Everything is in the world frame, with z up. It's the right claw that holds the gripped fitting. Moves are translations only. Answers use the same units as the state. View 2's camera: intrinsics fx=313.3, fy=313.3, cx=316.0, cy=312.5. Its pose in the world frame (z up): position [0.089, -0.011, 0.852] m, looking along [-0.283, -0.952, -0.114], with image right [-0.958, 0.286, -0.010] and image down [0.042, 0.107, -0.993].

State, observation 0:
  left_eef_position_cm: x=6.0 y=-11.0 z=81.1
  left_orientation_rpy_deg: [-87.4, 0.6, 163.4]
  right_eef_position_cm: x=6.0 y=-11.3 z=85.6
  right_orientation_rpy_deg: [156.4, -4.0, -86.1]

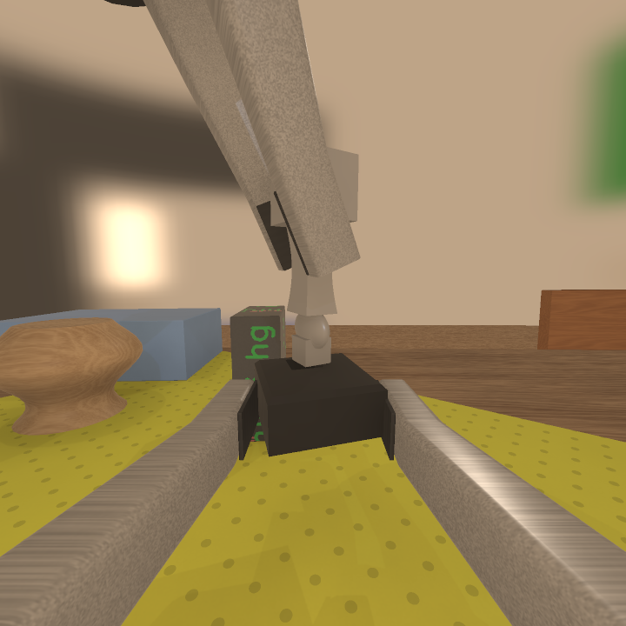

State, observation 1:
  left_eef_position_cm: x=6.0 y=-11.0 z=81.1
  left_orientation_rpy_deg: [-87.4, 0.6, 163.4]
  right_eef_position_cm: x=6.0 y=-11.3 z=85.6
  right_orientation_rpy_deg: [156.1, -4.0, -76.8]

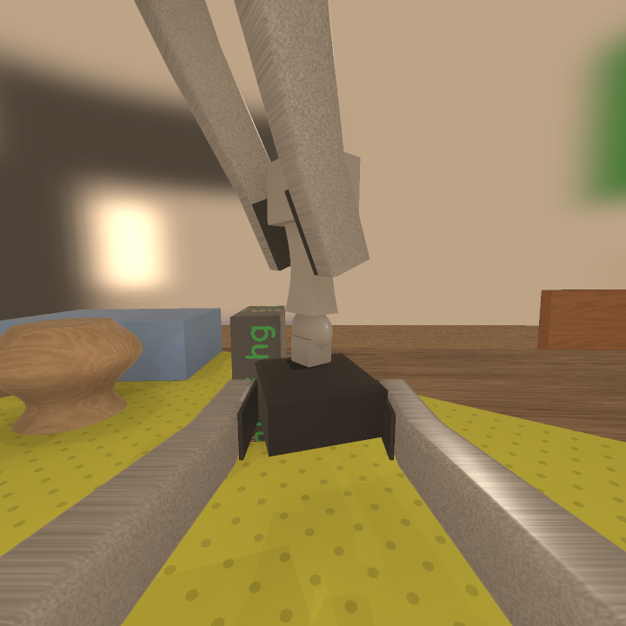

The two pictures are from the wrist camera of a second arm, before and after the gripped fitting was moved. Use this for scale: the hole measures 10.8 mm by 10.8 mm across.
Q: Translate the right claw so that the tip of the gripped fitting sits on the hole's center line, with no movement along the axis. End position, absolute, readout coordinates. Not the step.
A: x=6.3 y=-11.3 z=85.6

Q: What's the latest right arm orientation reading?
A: [156.1, -4.0, -76.8]

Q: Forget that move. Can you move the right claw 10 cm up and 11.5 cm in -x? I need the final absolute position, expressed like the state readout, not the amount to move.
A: x=-5.5 y=-11.3 z=95.6
